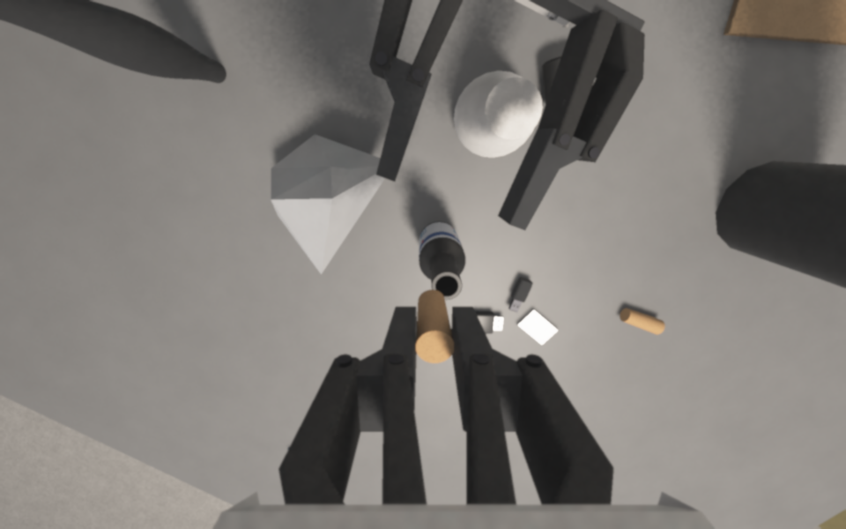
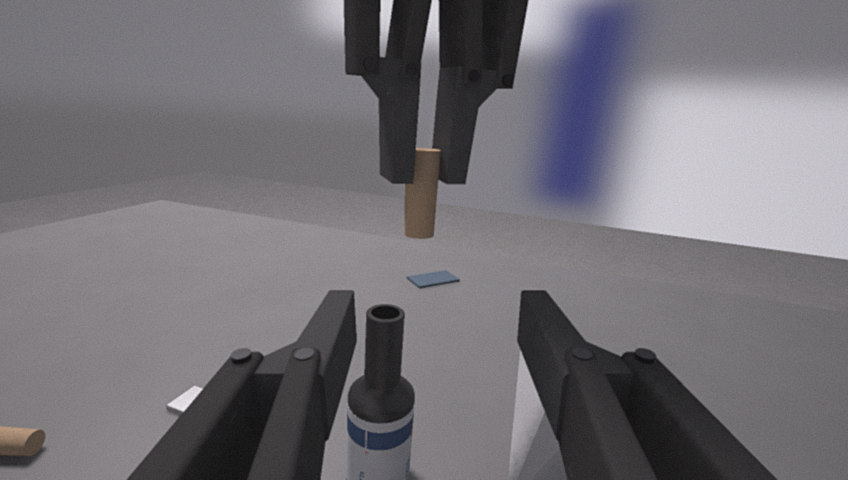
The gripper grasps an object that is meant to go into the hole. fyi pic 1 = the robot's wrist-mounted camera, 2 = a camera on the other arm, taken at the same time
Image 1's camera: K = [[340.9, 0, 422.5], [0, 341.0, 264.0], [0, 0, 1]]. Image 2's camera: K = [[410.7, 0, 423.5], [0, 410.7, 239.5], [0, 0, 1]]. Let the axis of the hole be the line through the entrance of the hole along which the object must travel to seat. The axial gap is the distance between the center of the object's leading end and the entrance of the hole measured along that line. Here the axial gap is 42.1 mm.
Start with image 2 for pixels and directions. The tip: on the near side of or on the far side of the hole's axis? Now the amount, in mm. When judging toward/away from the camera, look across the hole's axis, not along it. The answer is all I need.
near side, 5.9 mm
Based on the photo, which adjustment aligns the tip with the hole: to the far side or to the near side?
far side
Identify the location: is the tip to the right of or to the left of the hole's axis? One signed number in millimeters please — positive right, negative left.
13.2
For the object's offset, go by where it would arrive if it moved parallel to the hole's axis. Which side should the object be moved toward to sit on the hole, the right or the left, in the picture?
left
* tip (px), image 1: (431, 301)
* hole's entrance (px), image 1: (446, 286)
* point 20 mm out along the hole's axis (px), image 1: (449, 300)
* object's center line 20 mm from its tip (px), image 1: (433, 323)
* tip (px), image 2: (419, 234)
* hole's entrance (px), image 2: (385, 312)
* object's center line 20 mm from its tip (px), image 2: (421, 189)
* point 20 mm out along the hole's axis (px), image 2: (387, 274)
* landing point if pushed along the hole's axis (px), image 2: (413, 319)
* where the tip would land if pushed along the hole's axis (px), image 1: (429, 271)
